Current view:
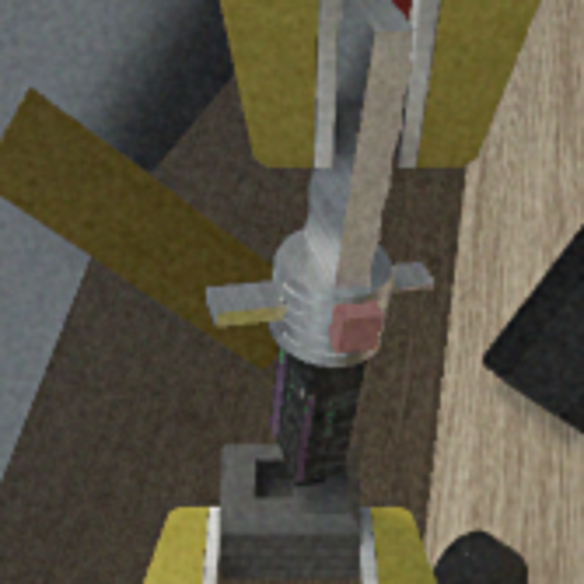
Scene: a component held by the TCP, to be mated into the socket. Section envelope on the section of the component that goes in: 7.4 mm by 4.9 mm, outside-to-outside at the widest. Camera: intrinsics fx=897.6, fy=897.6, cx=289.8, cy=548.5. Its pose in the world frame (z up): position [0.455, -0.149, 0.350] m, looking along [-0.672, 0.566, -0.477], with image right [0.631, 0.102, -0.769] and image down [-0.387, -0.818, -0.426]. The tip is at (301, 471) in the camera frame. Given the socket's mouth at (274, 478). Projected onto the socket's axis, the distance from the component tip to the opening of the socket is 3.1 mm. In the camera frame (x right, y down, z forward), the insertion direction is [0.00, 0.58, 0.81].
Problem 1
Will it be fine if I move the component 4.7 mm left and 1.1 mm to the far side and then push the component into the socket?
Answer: Not yet. Tilt the component's rear end 6° left and 3° to the near side, pivoting on its tip. Roll it 17° clockwise, as seen from its rear end. Then make that move, and push it straight in.

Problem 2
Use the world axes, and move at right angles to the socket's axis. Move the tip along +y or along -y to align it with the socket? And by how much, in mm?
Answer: 0.6 mm +y

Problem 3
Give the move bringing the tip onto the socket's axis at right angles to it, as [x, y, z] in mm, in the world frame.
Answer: [-3.0, 0.6, 3.7]

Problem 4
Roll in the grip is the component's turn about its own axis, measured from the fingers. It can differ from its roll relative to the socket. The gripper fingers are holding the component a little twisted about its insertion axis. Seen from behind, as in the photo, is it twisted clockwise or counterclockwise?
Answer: Counterclockwise

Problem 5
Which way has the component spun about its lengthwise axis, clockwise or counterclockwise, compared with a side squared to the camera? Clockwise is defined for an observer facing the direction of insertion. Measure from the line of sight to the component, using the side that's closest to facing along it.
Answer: Counterclockwise

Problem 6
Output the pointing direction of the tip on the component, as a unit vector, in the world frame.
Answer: [-0.83, -0.08, -0.56]

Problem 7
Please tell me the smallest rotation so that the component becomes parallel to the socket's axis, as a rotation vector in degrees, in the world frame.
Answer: [2, -5, -3]

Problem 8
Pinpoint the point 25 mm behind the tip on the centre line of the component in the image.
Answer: (321, 351)

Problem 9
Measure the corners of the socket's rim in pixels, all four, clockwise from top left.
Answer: (257, 459), (291, 459), (291, 497), (256, 497)

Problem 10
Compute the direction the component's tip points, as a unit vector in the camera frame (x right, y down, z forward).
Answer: [-0.10, 0.62, 0.78]

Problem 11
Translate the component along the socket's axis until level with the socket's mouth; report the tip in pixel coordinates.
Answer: (301, 483)

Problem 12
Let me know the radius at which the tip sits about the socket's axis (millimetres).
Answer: 4.8
